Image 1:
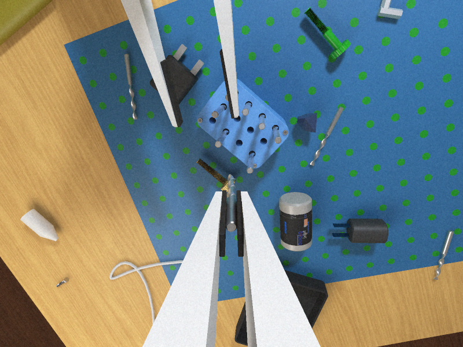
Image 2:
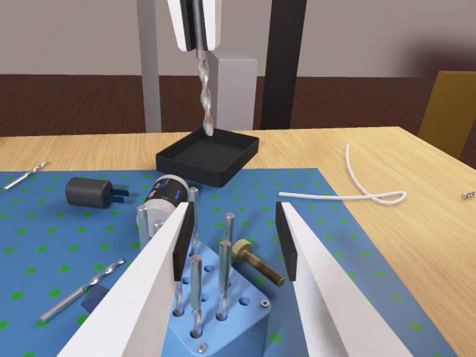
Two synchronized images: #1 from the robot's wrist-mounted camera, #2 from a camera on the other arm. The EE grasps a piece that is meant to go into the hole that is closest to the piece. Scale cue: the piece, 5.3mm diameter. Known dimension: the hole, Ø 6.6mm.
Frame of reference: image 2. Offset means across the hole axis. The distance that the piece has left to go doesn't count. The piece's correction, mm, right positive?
1 mm

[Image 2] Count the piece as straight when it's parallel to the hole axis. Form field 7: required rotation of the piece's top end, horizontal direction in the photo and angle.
Right, 6°

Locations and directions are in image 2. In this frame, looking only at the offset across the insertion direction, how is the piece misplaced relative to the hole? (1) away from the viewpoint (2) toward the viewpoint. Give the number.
1
